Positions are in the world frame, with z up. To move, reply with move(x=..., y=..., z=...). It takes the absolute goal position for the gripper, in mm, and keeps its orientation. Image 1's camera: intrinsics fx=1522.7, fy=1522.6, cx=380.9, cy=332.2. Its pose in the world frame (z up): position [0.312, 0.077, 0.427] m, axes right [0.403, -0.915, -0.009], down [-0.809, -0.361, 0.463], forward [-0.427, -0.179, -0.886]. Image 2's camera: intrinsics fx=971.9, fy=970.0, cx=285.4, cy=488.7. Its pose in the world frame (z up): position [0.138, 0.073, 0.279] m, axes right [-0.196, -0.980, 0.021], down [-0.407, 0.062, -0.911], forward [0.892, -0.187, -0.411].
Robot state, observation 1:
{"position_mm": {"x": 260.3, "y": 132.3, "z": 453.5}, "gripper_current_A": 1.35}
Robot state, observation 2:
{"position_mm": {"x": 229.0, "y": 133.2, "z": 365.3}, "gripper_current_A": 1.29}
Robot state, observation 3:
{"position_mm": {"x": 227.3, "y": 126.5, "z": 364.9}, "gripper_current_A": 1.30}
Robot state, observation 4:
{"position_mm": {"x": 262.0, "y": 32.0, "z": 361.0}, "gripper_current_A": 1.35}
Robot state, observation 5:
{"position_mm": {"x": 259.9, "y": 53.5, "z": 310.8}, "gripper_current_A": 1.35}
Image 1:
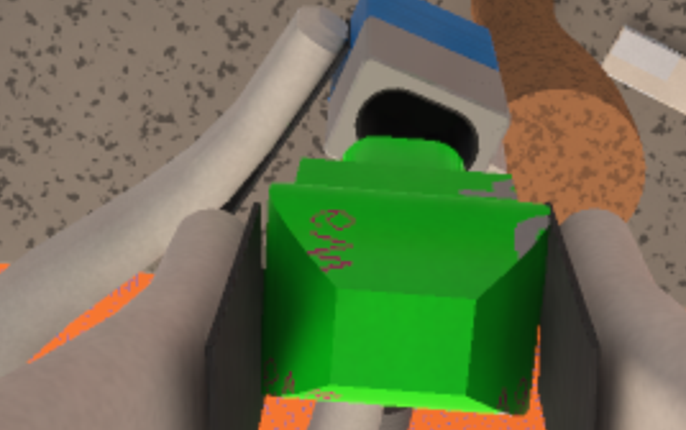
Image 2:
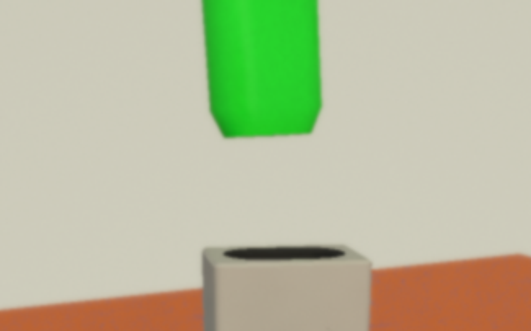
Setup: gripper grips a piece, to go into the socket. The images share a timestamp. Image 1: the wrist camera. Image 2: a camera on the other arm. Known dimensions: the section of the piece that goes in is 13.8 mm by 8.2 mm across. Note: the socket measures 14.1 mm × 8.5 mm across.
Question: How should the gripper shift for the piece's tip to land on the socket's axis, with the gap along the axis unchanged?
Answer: move(x=260.0, y=51.4, z=310.8)
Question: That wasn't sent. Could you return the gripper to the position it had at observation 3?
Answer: move(x=227.3, y=126.5, z=364.9)
